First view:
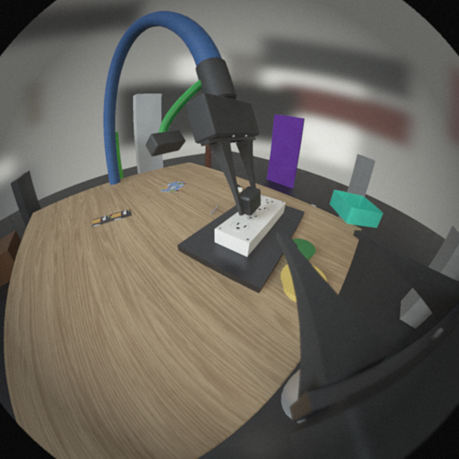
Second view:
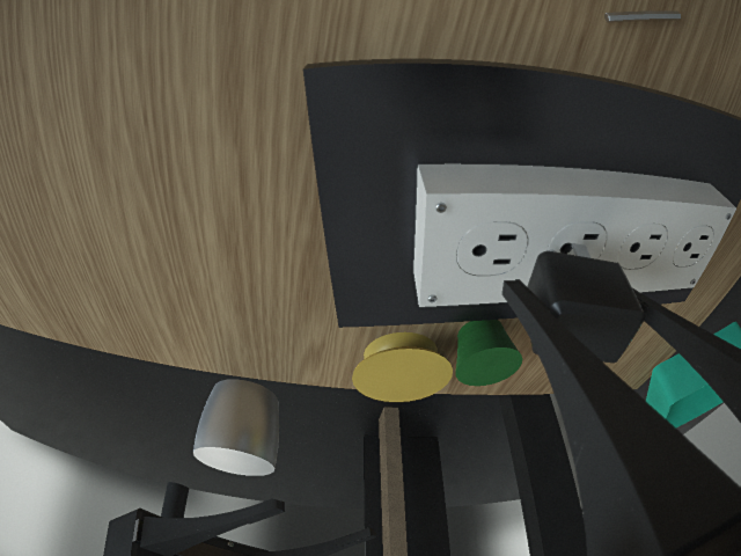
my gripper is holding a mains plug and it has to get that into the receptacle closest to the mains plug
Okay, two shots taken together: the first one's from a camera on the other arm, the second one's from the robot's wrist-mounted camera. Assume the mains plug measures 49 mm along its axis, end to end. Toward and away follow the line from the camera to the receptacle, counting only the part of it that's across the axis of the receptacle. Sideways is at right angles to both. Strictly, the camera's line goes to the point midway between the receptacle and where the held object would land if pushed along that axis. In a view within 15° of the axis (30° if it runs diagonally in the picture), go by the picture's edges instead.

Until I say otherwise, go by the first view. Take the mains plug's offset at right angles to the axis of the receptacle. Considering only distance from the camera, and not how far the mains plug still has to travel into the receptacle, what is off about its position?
It is too close to the camera
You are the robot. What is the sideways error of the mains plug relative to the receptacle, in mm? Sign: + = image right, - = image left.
-1.8 mm
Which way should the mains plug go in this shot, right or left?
It should go right.
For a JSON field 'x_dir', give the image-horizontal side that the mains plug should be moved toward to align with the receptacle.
right
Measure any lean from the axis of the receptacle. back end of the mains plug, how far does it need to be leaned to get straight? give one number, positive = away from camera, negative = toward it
+10°
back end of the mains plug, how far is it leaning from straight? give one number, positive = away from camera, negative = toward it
-10°
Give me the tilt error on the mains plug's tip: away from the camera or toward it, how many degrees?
Away from the camera, 10°
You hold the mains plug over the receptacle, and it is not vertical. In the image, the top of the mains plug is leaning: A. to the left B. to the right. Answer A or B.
A
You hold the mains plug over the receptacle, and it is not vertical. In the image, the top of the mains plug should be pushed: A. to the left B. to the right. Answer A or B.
B
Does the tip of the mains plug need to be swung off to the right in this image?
No.
